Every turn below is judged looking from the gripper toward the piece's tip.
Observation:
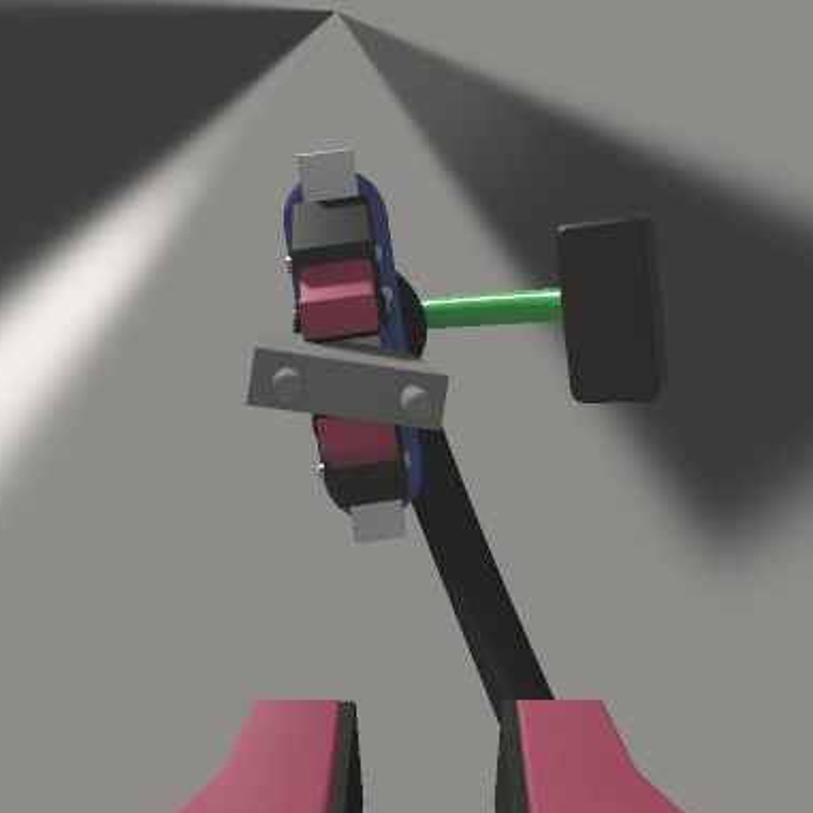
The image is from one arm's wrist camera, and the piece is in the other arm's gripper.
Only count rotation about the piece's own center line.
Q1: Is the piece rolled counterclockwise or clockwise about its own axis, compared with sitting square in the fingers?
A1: Counterclockwise
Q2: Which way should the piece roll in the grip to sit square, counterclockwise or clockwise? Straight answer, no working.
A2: Clockwise
